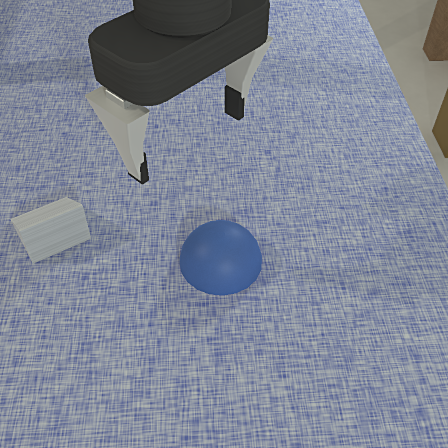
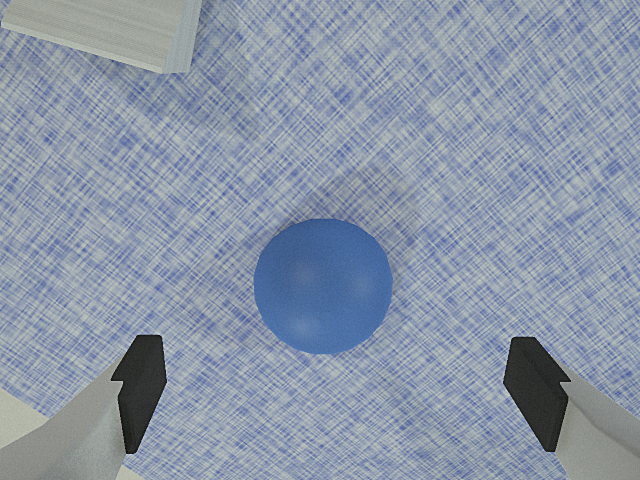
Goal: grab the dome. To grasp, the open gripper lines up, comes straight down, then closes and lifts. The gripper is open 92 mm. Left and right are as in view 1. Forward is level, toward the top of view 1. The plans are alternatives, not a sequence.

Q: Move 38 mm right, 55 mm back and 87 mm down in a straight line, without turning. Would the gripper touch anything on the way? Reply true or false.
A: false

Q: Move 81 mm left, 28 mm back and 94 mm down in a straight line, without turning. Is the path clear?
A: Yes

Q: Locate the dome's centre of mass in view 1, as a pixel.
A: [220, 251]
